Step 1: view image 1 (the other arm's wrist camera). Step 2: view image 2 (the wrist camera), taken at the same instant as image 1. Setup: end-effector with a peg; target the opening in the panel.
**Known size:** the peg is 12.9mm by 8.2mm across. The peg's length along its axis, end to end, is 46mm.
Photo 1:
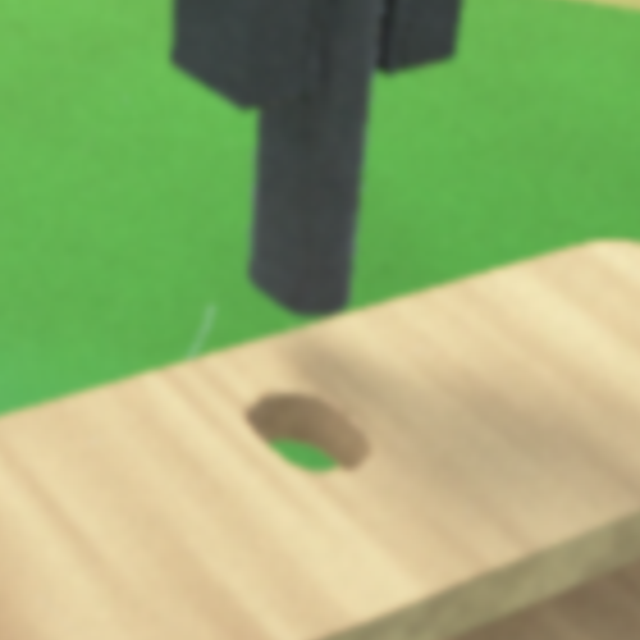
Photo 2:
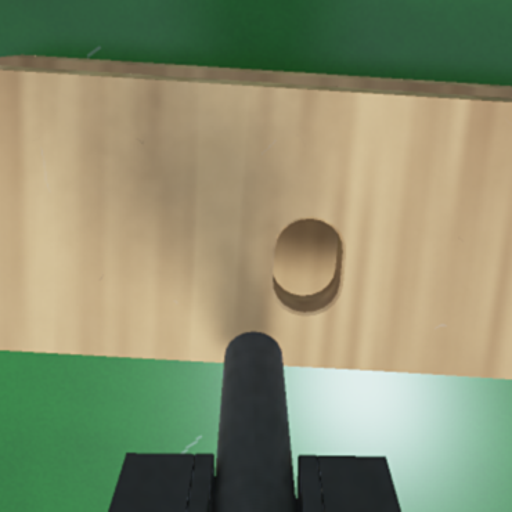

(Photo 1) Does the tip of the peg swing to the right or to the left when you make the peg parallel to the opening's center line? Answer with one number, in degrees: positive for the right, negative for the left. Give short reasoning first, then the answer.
Tip at [298, 287]
20 mm back along its center line: [312, 116]
If it were straight, that would be at [315, 116]
The difference has a component of 2.6 px to the left
At about 10.02 px/mm, that's 2.6 / 10.02 = 0.3 mm
Its rear end leans asin(0.3 / 20) = 1° that way, so its tip points to the right
So: -1
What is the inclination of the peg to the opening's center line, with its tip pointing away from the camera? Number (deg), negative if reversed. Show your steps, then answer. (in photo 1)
If it were straight, the peg would be seen about 59° from end-on
It's seen about 59° from end-on
Its rear end leans 59 - 59 = 0°
So: 0
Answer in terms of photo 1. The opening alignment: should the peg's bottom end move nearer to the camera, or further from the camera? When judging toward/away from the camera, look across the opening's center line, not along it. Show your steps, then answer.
Photo 1: tip at [298, 287], opening at [308, 429]
Photo 2: tip at [253, 373], opening at [307, 267]
Let g be the gap along the axis, d the offset away from photo 1's camera, and s the offset to the right in photo 1
s ≈ -2.5 mm
In photo 1 it looks 14.9 mm out along the axis: 0.81 g + 0.58 d + 0.01 s = 14.9
In photo 2 it looks -10.1 mm across the axis (right is positive): -0.79 d - 0.62 s = -10.1
Solving: g = 7.9 mm, d = 14.7 mm
So: nearer
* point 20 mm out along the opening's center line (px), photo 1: [326, 258]
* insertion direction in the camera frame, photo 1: [-0.05, 0.83, 0.55]
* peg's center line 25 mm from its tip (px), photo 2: [254, 497]
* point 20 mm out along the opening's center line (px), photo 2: [318, 328]
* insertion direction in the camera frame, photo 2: [0.00, -0.23, 0.97]
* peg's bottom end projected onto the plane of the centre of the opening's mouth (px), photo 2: [253, 347]
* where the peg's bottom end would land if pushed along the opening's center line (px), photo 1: [292, 347]
